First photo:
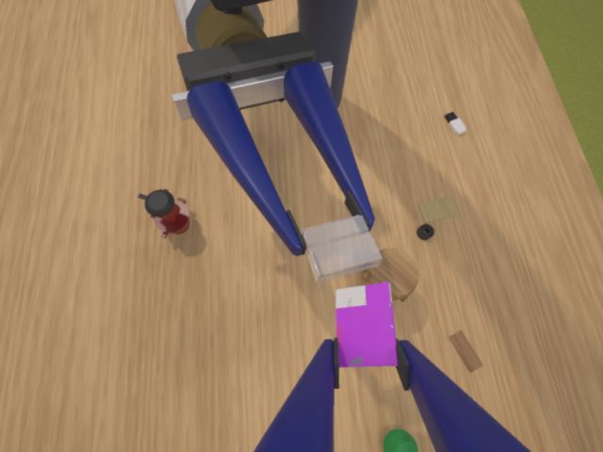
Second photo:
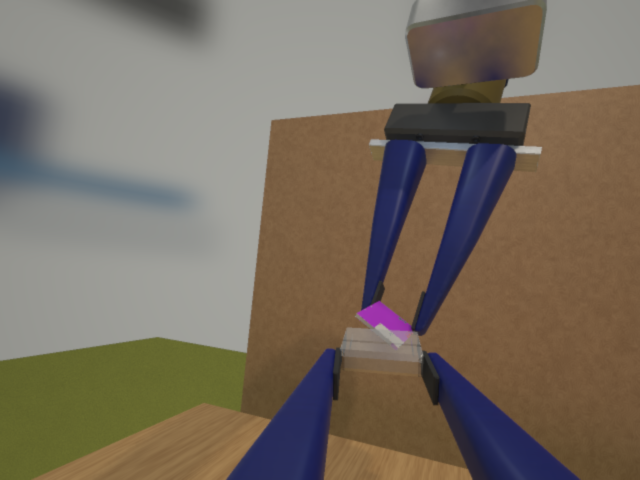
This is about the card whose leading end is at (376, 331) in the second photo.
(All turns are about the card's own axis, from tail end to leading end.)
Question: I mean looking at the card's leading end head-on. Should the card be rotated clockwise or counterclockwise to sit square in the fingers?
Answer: counterclockwise
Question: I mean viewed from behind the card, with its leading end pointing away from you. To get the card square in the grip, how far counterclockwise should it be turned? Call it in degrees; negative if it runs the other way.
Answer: -24
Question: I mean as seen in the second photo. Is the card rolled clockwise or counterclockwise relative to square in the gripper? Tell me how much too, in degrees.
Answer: clockwise, 24°
